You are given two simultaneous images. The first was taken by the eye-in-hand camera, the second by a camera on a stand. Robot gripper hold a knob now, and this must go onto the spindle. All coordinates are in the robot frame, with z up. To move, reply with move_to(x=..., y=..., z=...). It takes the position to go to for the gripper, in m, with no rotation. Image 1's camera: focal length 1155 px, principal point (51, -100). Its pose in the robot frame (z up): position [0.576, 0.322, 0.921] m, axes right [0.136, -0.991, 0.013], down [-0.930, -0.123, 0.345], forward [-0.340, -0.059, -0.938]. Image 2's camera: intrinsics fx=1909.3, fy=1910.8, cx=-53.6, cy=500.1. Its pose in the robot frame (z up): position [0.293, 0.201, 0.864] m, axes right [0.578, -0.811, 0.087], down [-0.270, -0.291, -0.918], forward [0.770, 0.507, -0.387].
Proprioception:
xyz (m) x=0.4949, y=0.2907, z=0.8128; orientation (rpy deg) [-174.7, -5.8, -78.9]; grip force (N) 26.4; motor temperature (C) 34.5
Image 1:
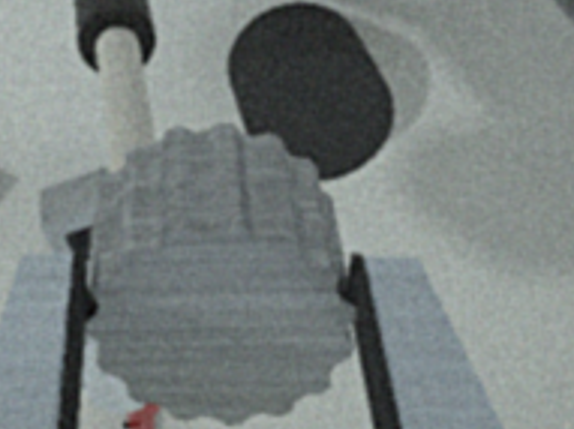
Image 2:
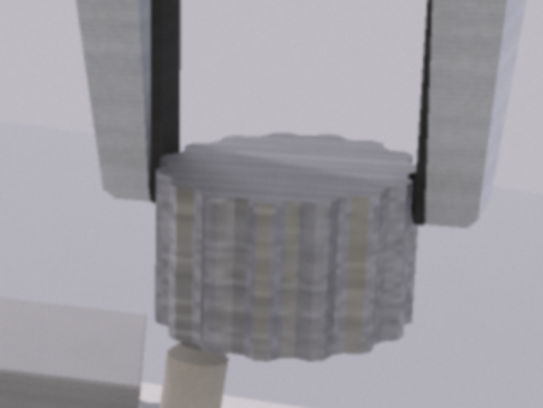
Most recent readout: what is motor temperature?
34.5 C
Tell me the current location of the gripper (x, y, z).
x=0.4949, y=0.2907, z=0.8128
